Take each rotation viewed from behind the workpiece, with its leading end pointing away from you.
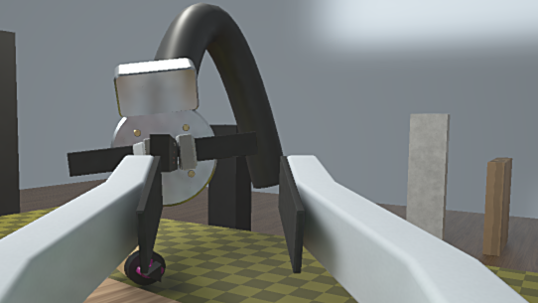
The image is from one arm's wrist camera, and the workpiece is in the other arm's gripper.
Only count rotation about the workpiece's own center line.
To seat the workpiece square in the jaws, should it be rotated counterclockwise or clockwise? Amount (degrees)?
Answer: 7° clockwise
